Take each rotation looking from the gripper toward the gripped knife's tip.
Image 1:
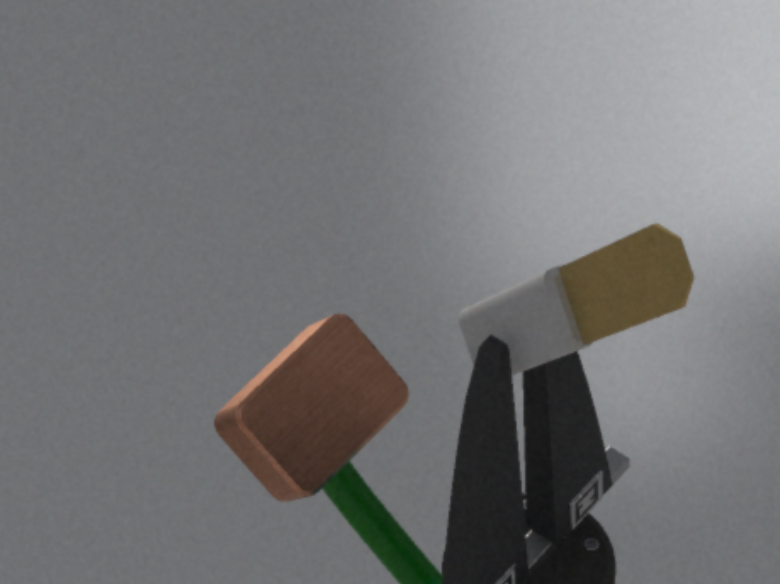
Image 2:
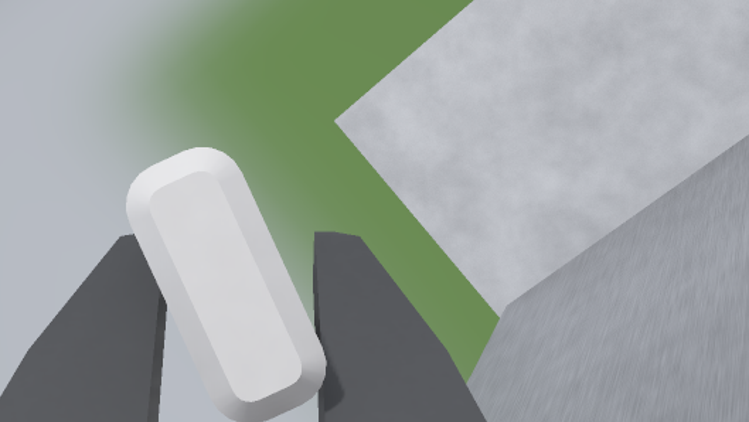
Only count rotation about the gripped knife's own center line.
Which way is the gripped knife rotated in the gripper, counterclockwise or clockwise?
counterclockwise
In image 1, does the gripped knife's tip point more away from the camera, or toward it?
toward
